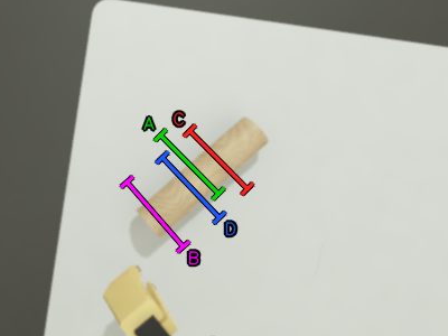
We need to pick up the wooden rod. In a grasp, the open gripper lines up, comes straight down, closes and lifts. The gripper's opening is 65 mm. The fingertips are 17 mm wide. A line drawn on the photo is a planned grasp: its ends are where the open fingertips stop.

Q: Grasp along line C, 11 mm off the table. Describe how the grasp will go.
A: It's held firmly, and lifts cleanly.
